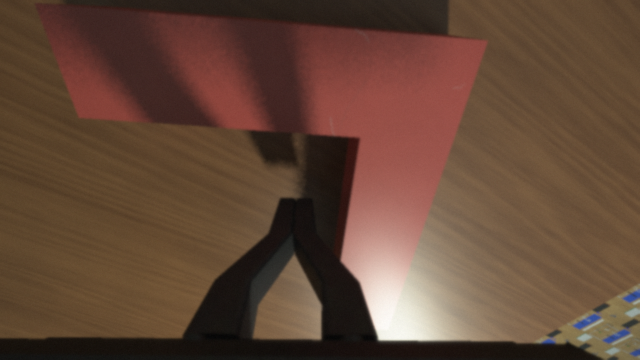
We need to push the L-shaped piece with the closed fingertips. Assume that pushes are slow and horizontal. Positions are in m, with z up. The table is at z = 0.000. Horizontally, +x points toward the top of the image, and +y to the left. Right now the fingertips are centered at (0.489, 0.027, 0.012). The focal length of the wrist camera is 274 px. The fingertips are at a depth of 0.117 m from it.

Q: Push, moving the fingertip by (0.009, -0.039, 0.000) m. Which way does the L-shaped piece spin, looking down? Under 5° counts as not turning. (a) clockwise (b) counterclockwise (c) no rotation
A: b
